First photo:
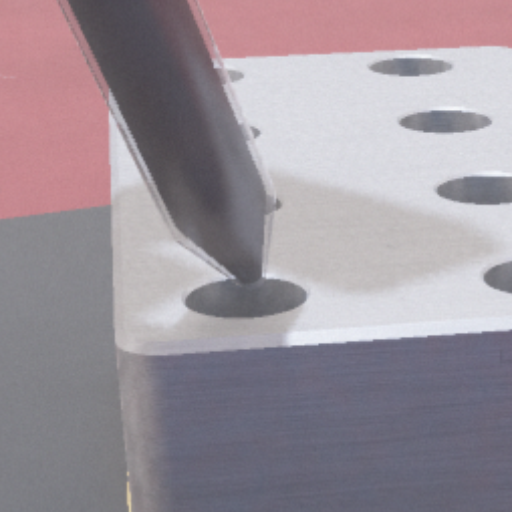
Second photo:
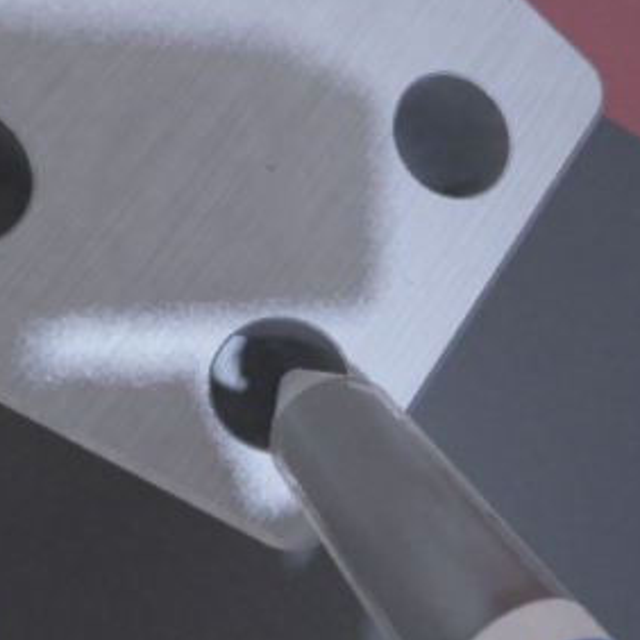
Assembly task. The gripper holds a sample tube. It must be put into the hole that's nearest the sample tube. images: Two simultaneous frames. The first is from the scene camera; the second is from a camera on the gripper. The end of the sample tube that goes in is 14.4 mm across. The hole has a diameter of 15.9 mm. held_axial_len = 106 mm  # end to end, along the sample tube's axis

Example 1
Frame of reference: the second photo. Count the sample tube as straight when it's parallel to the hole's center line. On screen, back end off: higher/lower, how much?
Lower, 26°
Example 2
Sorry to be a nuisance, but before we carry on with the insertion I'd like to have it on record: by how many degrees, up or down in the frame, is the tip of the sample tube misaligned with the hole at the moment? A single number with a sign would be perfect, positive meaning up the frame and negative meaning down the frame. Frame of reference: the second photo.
+26°
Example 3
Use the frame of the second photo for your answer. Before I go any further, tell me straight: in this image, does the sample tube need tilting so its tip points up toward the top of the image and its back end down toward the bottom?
No
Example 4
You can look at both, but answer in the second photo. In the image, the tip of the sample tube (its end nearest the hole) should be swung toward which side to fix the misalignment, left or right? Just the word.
right
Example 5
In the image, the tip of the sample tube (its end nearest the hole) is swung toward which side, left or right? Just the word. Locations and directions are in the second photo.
left
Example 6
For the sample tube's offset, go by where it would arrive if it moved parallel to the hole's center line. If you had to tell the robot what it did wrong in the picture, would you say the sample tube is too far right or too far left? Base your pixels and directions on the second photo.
I'd say it's too far right.
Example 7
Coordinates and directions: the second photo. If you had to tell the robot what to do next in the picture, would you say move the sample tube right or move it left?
I'd say move it left.
